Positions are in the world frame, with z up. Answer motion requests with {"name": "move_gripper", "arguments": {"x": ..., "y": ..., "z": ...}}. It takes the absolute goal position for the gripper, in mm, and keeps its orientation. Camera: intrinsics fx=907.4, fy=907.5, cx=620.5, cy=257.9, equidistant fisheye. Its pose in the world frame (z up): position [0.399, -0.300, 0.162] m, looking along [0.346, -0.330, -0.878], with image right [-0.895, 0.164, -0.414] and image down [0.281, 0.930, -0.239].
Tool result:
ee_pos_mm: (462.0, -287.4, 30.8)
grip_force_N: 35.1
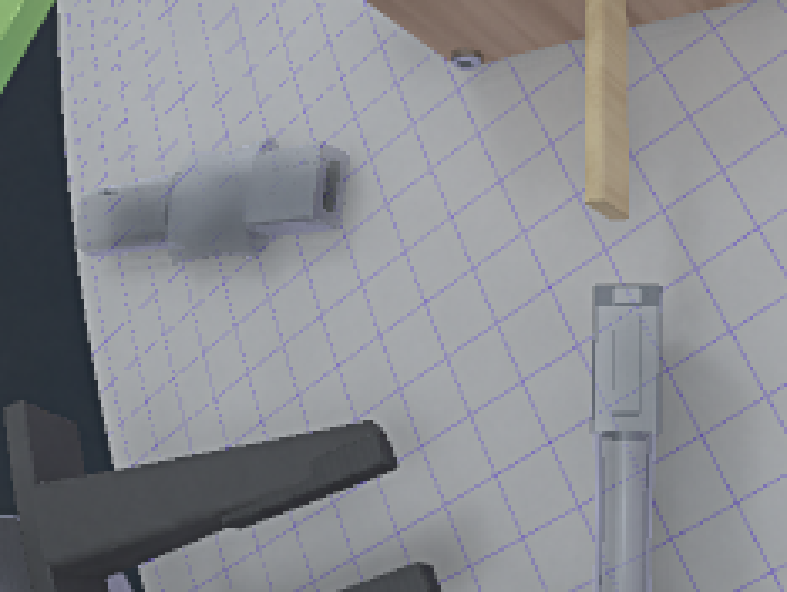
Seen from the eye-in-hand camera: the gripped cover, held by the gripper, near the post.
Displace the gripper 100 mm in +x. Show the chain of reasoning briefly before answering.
Now at (462.0, -287.4, 30.8)
Move by (100.0, 0.0, 0.0)
x: 462.0 + 100.0 = 562.0
y: -287.4 + 0.0 = -287.4
z: 30.8 + 0.0 = 30.8
So: {"name": "move_gripper", "arguments": {"x": 562.0, "y": -287.4, "z": 30.8}}
